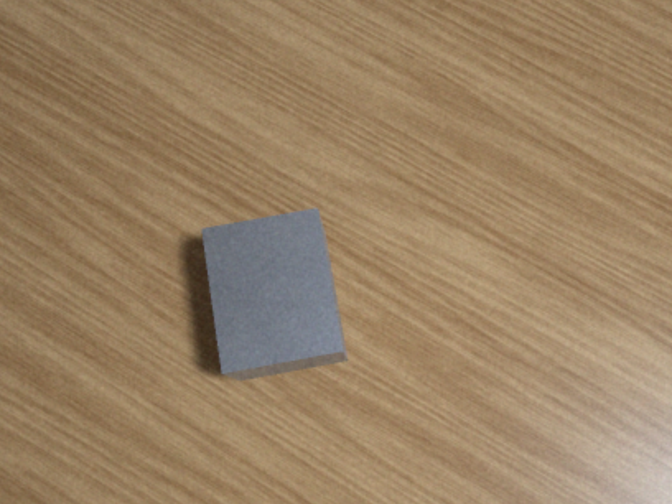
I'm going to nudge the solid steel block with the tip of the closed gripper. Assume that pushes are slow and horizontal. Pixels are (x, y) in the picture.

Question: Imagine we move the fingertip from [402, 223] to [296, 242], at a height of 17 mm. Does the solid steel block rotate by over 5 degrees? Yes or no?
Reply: Yes
